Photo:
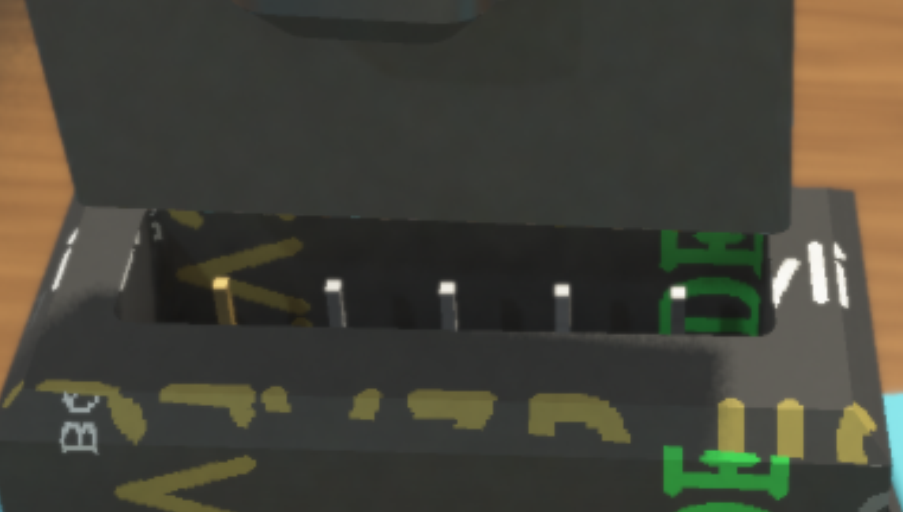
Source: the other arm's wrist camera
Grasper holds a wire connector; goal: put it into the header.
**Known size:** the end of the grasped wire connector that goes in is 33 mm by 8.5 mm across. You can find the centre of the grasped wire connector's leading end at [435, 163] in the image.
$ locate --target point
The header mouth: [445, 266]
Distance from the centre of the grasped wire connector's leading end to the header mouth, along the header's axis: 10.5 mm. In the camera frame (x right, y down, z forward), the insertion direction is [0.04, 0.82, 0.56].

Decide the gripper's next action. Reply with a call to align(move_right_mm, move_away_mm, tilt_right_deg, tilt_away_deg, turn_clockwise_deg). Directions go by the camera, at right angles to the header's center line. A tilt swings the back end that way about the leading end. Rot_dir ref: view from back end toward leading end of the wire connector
align(0.1, 4.0, 2, -1, -4)
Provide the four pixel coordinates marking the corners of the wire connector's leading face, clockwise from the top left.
[126, 96], [793, 116], [791, 240], [72, 210]
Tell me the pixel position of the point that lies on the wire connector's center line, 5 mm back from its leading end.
[425, 79]
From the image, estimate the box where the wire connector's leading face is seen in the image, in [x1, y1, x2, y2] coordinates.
[72, 96, 793, 240]
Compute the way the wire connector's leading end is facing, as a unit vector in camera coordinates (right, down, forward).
[0.08, 0.83, 0.56]
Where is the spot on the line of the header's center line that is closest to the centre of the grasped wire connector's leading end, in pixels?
[434, 109]
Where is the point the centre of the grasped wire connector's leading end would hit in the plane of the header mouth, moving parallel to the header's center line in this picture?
[446, 323]
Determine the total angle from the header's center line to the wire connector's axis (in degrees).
2
